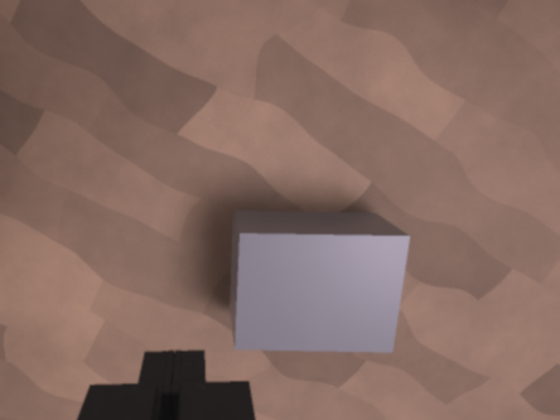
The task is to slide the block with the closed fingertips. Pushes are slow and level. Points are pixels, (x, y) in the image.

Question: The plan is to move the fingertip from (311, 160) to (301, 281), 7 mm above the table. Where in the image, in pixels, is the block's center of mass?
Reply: (308, 277)

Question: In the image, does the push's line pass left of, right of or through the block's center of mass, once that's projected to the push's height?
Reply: Through it

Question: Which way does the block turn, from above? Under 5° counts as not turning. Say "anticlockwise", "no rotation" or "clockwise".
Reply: no rotation
